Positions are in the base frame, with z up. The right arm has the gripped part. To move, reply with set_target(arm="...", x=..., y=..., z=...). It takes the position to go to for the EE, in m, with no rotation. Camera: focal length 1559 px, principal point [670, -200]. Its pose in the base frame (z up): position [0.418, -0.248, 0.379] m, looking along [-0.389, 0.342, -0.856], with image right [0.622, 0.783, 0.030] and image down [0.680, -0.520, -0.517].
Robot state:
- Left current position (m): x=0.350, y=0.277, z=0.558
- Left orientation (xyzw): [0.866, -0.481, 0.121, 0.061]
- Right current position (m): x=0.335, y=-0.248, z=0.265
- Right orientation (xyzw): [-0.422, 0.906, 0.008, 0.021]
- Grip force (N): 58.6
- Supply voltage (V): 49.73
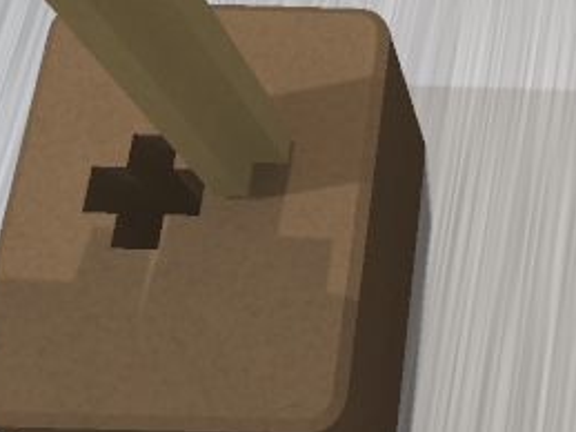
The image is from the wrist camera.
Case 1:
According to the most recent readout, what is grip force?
58.6 N
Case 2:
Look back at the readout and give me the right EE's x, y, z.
x=0.335, y=-0.248, z=0.265
